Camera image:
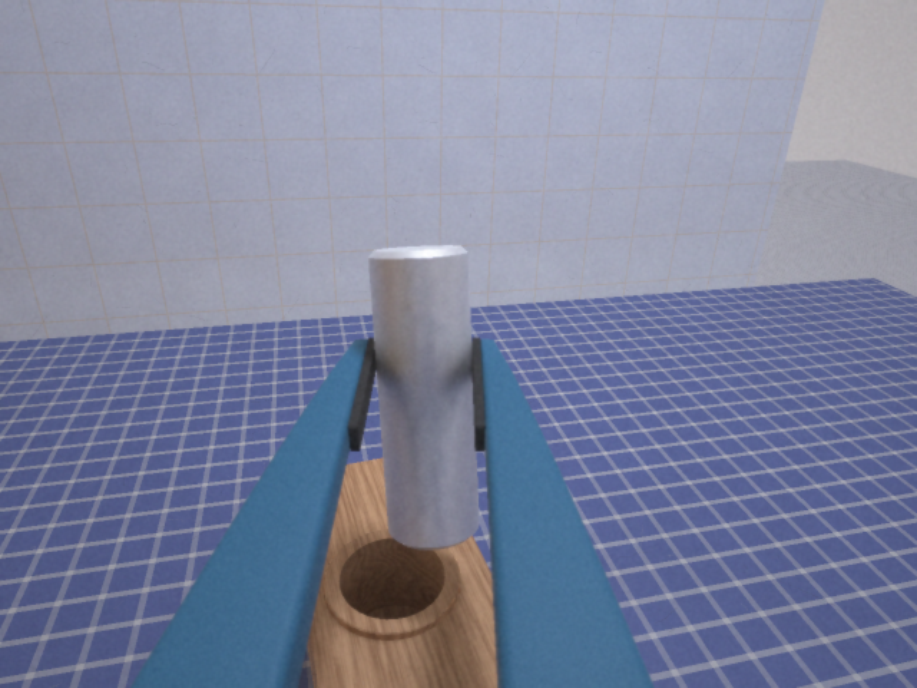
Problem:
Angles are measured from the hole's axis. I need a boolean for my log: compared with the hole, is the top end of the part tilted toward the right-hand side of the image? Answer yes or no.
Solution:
no
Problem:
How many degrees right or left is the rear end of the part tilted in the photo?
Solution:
3° left.
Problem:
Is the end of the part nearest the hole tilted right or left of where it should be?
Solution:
right
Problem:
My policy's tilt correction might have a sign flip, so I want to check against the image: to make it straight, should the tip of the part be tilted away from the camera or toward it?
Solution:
The tip should be tilted away from the camera.
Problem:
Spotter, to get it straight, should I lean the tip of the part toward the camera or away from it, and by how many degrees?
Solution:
Away from the camera, 15°
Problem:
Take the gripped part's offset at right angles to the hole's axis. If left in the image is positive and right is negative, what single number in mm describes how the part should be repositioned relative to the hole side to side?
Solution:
+13 mm
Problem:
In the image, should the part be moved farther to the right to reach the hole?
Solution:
No
